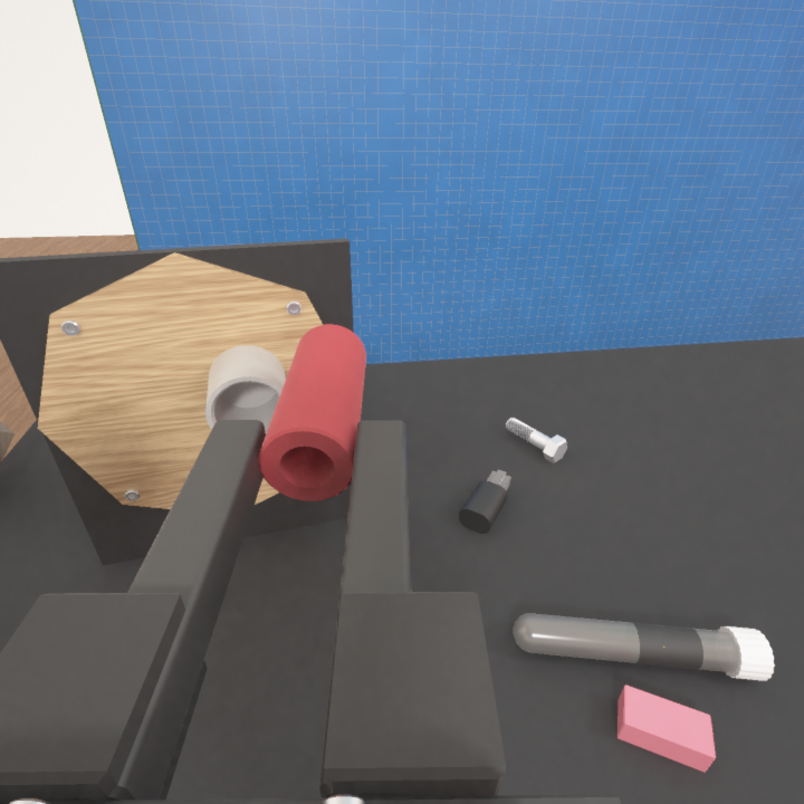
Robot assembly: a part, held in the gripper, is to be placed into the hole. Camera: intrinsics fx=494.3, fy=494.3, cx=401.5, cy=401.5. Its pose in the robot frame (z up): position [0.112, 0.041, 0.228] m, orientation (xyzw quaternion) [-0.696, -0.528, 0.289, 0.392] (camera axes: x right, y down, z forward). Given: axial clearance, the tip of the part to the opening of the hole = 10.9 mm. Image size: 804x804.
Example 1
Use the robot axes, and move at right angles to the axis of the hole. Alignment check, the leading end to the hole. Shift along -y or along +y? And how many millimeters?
-y, 32.7 mm
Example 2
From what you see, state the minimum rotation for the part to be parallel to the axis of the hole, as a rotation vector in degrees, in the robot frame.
[0, -1, 15]
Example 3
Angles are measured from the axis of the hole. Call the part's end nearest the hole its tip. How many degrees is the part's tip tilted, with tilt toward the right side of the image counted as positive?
15°
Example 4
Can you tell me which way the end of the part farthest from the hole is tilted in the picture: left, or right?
Left
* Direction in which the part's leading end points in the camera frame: [-0.02, -0.55, 0.84]
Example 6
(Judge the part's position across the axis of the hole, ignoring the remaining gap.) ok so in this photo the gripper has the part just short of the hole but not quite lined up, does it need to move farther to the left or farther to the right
farther to the left
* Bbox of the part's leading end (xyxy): [296, 324, 366, 385]
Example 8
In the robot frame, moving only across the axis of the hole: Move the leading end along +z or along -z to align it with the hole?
-z
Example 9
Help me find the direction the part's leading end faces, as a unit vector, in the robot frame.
[-0.97, 0.26, 0.03]
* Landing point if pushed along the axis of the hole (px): (327, 343)
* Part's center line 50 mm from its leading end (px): (313, 439)
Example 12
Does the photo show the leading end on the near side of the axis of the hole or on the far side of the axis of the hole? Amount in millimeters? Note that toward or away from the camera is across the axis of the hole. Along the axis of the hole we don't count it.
Near side, 24.4 mm
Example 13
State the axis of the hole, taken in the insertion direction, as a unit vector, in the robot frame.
[-1.00, 0.00, 0.00]
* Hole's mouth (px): (249, 412)
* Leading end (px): (331, 356)
